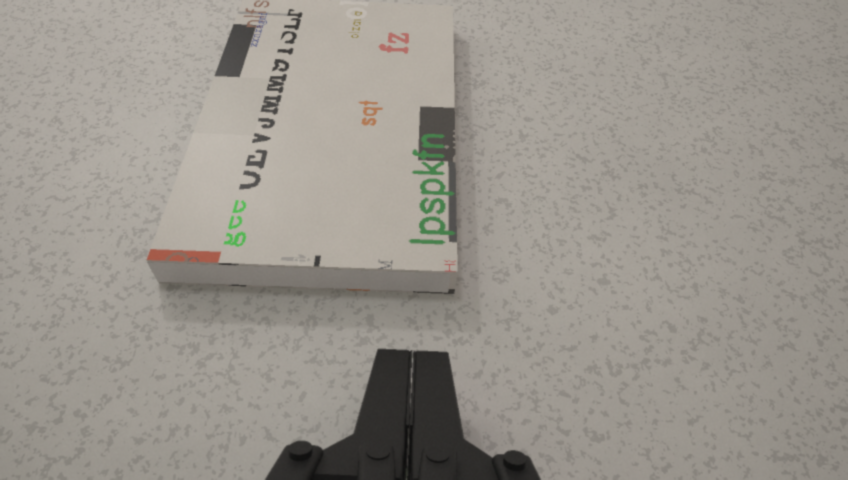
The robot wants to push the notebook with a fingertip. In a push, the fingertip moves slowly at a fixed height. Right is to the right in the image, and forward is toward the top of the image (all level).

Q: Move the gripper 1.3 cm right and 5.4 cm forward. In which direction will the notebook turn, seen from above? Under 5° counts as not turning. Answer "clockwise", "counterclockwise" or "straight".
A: counterclockwise

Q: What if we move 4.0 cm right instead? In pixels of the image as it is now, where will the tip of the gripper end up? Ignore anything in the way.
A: (553, 379)

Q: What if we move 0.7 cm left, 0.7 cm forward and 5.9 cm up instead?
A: (386, 221)
